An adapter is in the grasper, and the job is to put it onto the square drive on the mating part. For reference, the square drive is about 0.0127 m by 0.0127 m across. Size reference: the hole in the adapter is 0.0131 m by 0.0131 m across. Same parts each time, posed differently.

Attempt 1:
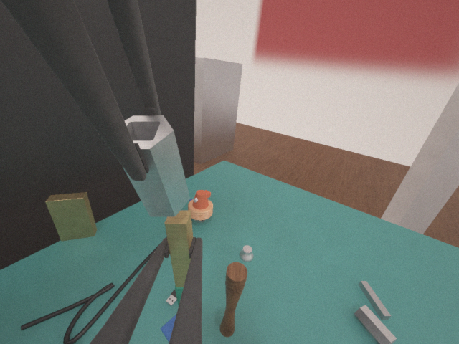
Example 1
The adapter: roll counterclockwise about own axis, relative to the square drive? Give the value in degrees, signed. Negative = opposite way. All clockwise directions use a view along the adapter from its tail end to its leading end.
2

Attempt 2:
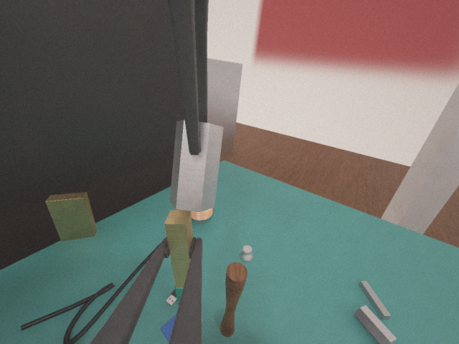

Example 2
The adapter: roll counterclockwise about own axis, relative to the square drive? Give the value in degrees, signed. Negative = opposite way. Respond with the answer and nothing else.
0

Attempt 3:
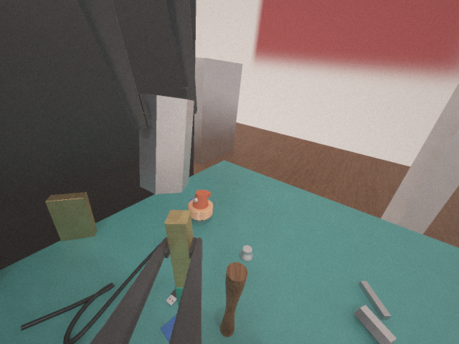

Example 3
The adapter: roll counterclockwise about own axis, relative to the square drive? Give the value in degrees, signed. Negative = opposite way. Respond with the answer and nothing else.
-34

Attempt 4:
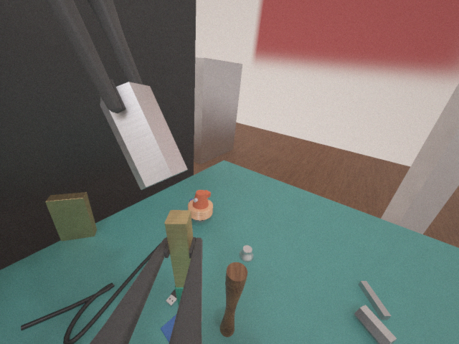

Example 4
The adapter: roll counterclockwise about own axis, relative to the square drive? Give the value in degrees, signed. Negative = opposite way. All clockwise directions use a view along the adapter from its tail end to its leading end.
12

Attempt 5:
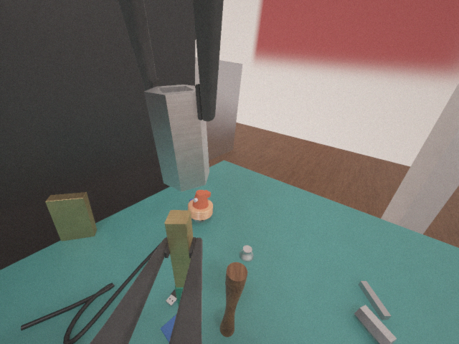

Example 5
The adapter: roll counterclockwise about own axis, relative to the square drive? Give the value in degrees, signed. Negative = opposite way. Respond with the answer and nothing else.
27
